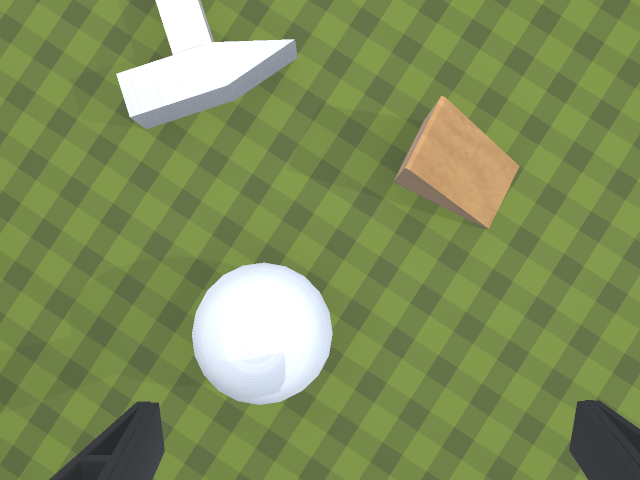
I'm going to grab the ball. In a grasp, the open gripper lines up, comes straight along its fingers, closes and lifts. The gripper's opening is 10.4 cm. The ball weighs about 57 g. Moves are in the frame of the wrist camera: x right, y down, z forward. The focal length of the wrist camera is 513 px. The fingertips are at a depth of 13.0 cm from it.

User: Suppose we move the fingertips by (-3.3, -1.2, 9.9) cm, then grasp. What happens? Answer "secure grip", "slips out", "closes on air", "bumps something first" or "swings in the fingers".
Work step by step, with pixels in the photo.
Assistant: Open fingertips: (157, 319) and (389, 318)
Their height above the table: 0.9 cm
Way in: clear.
The fingers overlap it by 4.7 cm from their tips.
Width at the pads: 5.6 cm
Once gripped, the pads press on it head-on.
Weight: about 57 g
Center of mass: (263, 332)
The pads can hold that.
Answer: secure grip

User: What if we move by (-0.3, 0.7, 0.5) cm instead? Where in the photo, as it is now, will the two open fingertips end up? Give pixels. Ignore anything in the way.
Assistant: (155, 445) and (549, 445)

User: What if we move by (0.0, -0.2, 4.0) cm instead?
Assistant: (198, 377) and (511, 376)

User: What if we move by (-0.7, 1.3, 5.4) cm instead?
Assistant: (189, 407) and (479, 406)

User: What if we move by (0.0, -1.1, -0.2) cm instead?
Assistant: (159, 387) and (577, 386)

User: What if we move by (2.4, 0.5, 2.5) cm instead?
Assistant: (265, 412) and (609, 412)

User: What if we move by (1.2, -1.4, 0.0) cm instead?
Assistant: (208, 370) and (618, 369)
